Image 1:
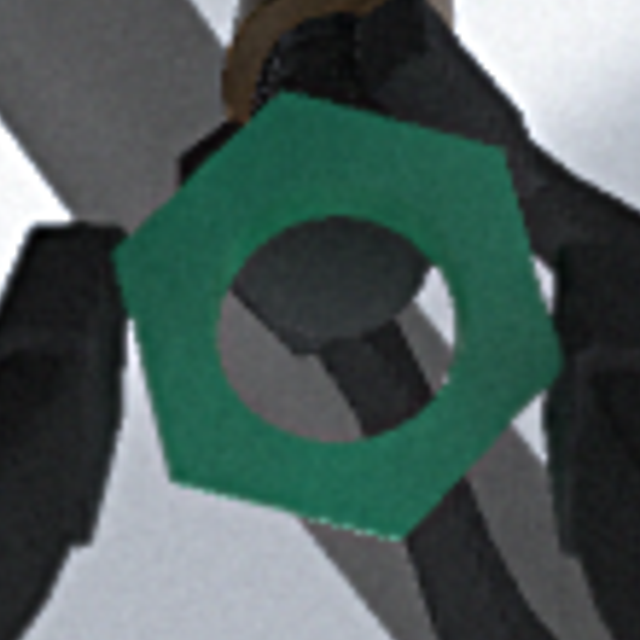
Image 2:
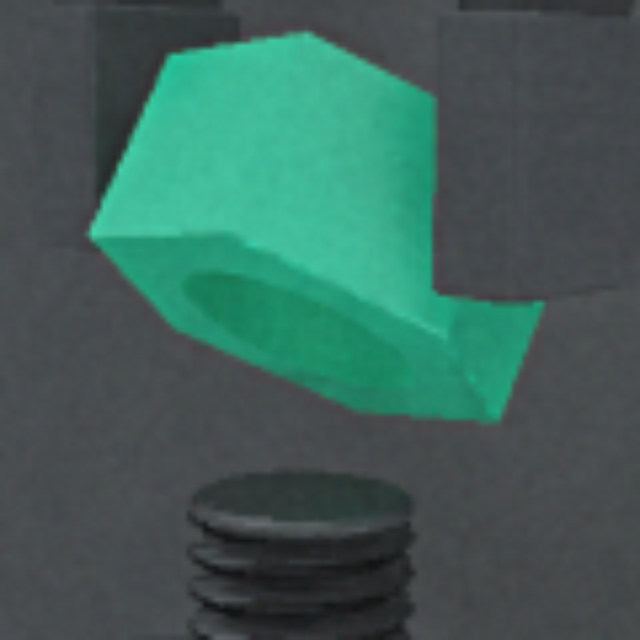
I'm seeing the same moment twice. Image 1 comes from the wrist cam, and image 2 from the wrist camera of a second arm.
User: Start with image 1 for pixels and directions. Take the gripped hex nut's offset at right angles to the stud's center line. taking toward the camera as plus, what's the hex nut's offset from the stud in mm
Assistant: -1.6 mm
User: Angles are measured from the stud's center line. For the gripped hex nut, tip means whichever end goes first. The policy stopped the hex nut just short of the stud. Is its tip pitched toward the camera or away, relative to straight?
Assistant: Its tip is pitched away from the camera.
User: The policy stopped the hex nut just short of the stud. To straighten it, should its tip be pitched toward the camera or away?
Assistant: Its tip should be pitched toward the camera.
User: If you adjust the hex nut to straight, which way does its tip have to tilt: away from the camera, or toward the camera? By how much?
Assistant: Toward the camera, 33 degrees
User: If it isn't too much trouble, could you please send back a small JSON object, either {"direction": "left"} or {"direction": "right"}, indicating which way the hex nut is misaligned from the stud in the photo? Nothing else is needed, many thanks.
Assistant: {"direction": "right"}
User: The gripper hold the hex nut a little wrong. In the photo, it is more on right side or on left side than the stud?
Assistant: Right side
